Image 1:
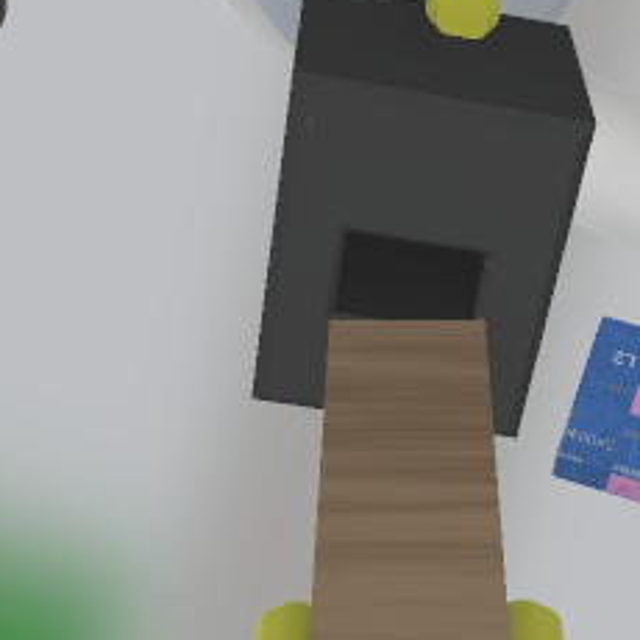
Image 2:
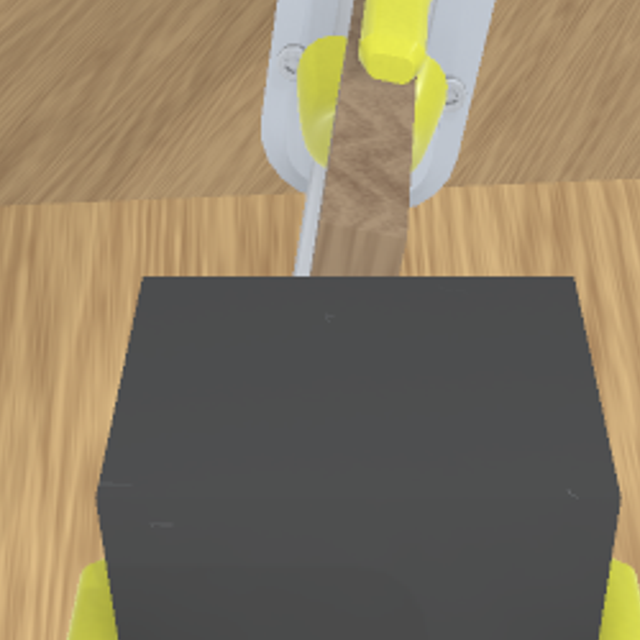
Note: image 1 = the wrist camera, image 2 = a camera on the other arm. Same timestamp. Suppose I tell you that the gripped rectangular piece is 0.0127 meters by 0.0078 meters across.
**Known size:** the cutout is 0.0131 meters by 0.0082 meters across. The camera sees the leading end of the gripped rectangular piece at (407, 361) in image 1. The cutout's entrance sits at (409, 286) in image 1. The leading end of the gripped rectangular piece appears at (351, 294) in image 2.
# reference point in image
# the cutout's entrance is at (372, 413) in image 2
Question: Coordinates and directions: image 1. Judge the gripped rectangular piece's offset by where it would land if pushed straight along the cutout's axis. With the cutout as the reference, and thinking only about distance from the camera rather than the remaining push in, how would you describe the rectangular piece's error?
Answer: Closer to the camera than the target

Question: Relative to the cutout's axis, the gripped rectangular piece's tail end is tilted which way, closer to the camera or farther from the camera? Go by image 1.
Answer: Farther

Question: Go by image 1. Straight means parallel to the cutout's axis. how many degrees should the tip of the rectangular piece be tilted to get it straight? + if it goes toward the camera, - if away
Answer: -3°

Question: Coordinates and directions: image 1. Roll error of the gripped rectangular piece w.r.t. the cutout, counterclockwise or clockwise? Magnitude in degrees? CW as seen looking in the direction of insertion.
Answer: 10° counterclockwise

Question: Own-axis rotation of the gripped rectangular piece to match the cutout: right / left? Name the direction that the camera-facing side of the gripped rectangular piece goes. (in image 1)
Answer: Right
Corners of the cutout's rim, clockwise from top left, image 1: (346, 233), (487, 256), (469, 336), (333, 315)
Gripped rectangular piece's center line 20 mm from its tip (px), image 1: (408, 504)
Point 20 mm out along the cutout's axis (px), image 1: (411, 393)
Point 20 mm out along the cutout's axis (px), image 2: (371, 289)
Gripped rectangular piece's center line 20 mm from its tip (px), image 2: (362, 192)
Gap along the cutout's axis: 17.9 mm
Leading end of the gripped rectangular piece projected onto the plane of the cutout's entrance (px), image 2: (350, 406)
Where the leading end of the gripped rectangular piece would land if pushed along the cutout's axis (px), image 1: (405, 266)
